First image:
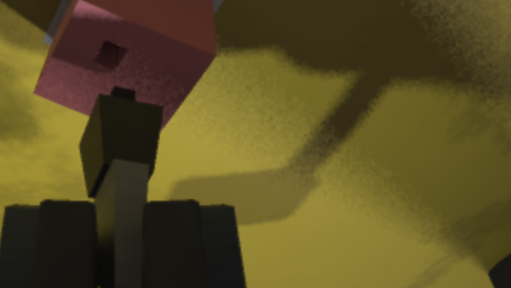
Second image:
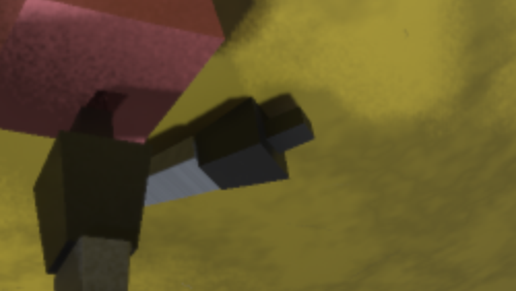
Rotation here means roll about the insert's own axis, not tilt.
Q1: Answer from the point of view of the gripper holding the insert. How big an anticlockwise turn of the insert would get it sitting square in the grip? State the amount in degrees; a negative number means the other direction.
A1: +16.2

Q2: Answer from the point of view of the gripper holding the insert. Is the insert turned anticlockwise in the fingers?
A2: no

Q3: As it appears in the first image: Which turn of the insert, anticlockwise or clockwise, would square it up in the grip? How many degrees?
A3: 16.2 deg anticlockwise
